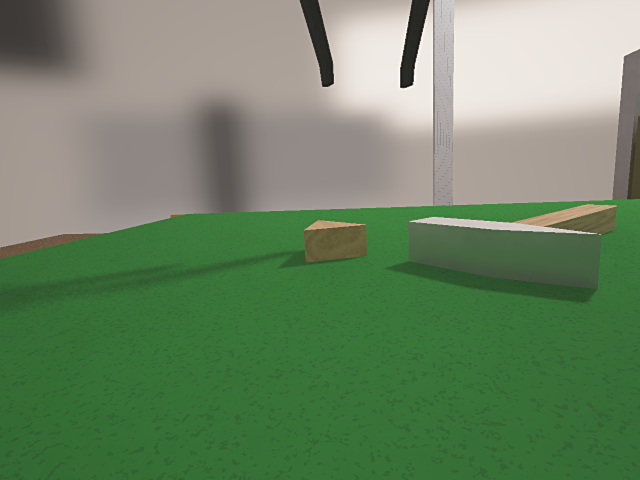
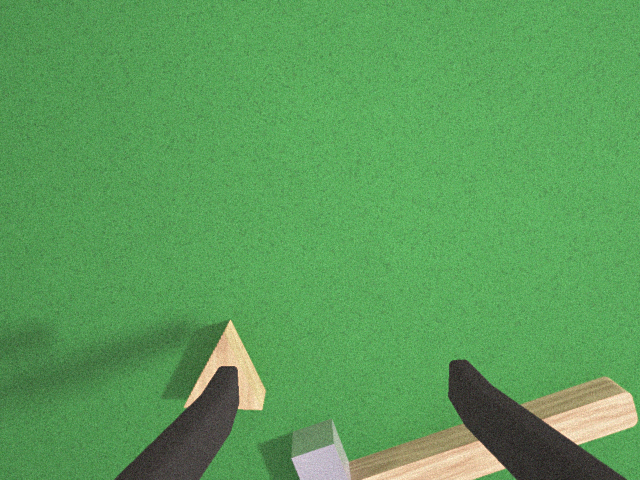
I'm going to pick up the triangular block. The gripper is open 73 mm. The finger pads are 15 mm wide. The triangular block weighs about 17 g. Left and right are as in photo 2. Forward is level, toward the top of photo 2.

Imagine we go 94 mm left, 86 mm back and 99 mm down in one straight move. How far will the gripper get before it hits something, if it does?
All the way
